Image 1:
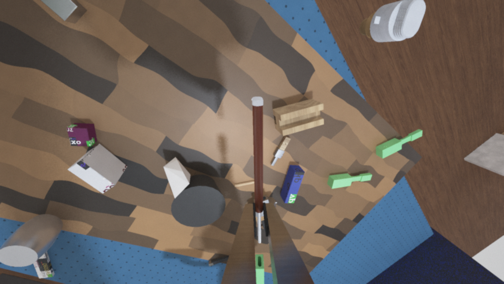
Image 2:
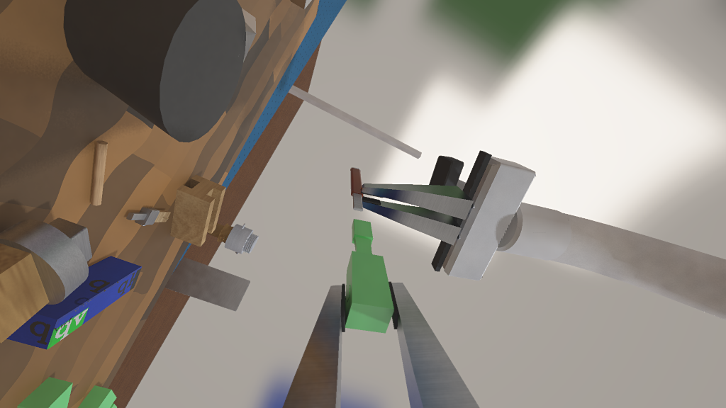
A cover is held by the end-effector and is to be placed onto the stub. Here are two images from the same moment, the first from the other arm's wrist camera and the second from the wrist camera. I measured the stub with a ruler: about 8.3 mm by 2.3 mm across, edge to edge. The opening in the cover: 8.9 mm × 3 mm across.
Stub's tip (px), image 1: (259, 238)
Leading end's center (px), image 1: (259, 261)
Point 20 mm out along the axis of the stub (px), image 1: (259, 255)
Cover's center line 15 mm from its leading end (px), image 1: (259, 272)
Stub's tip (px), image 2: (358, 209)
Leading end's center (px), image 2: (361, 224)
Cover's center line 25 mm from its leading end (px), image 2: (362, 242)
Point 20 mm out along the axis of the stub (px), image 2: (359, 220)
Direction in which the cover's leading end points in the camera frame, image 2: [-0.05, -0.40, 0.91]
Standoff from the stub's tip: 25 mm
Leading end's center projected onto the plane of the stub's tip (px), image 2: (359, 209)
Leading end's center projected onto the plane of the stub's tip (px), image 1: (259, 240)

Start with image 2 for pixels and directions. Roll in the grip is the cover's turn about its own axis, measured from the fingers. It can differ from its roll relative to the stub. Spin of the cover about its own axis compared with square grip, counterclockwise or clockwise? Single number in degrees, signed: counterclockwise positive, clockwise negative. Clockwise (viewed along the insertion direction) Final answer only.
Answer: -15

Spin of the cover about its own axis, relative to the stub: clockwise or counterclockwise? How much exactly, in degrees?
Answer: Counterclockwise, 1 degree

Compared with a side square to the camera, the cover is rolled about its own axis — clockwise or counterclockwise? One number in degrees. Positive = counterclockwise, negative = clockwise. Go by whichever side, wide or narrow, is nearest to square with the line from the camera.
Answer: -18

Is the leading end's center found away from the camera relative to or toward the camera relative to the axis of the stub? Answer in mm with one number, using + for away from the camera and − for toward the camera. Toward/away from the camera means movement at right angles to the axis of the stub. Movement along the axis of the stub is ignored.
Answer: 0
